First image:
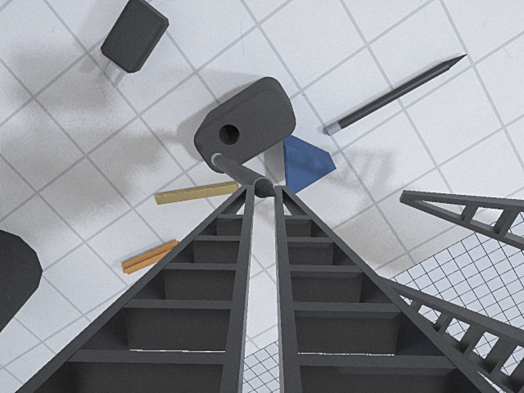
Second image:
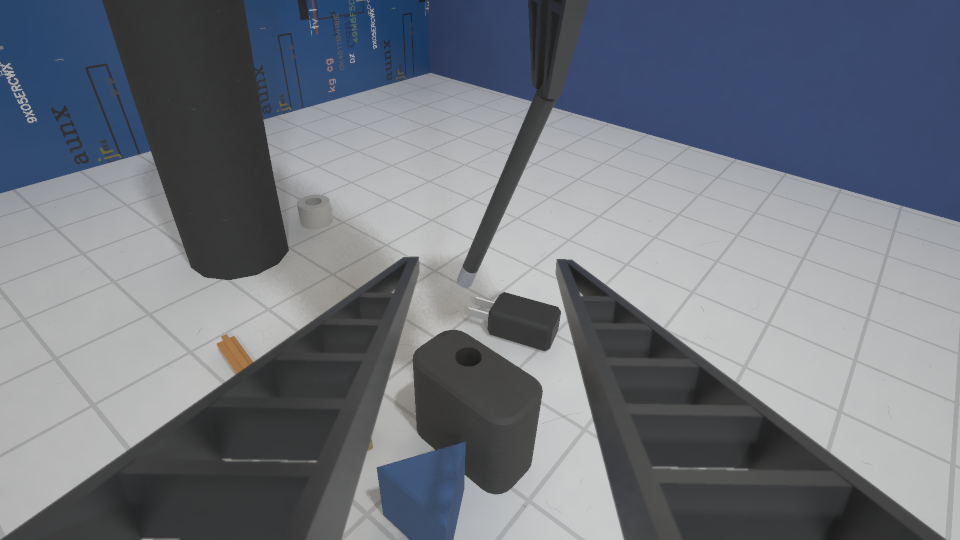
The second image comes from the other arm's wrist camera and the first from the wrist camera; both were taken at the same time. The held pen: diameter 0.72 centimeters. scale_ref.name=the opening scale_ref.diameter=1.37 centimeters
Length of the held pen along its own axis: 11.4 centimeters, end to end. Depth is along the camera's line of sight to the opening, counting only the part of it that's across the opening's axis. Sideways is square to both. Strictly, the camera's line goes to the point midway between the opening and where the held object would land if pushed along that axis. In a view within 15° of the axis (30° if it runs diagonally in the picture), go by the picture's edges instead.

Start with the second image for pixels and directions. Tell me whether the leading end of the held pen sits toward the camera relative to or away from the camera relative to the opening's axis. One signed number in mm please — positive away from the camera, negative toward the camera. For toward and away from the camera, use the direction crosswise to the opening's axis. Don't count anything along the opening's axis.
2.2

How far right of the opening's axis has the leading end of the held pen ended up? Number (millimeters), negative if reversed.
-3.1

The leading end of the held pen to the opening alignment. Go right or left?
right

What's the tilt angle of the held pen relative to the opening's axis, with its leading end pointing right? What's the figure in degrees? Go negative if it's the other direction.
-15

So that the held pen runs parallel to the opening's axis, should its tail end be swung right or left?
left

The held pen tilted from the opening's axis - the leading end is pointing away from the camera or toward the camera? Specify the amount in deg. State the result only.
away, 12 degrees

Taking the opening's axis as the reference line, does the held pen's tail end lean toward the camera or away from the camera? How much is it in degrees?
toward, 12 degrees
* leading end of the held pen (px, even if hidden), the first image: x=217, y=159
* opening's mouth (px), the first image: x=229, y=134
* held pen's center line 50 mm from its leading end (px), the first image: x=234, y=170
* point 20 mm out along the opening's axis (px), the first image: x=226, y=143
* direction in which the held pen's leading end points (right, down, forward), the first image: [-0.25, -0.18, 0.95]
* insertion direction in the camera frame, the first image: [0.01, -0.38, 0.92]
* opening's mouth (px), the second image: x=468, y=356
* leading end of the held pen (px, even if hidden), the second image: x=463, y=283
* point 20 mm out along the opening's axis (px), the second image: x=469, y=327
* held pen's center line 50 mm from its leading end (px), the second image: x=498, y=203
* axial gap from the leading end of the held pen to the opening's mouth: 45.3 mm
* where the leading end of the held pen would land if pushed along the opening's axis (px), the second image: x=462, y=353
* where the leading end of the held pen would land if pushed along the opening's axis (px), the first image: x=224, y=138

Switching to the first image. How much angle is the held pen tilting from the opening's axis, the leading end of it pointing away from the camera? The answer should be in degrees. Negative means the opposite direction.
16

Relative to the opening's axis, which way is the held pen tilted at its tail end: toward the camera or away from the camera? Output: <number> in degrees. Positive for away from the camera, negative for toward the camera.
-16
